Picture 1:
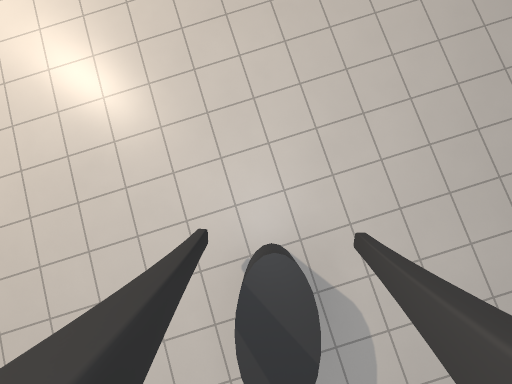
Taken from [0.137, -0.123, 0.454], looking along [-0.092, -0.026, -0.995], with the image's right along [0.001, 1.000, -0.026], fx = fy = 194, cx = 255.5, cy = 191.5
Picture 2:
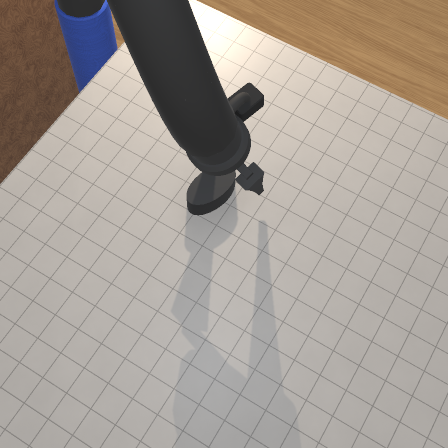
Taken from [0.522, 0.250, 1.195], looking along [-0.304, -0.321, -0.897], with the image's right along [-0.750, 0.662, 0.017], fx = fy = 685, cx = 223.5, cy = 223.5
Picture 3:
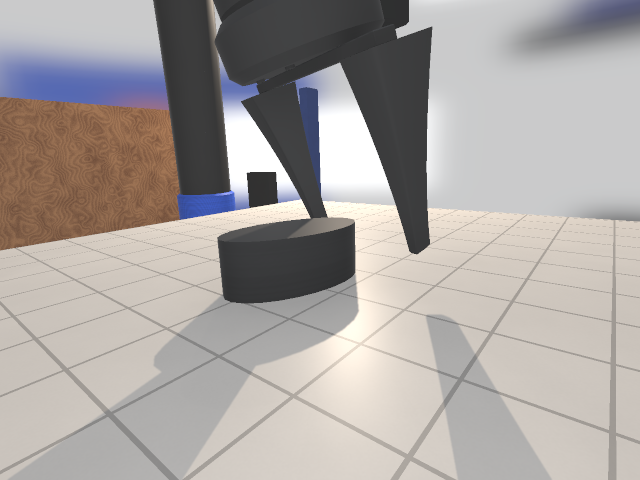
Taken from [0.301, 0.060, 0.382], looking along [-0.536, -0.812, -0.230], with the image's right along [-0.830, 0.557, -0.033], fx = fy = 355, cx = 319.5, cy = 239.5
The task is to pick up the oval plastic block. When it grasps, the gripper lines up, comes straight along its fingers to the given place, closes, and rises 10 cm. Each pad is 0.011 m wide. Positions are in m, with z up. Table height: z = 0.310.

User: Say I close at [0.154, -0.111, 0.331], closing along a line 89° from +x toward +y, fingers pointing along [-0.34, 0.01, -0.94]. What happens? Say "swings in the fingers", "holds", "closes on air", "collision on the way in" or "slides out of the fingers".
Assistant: slides out of the fingers
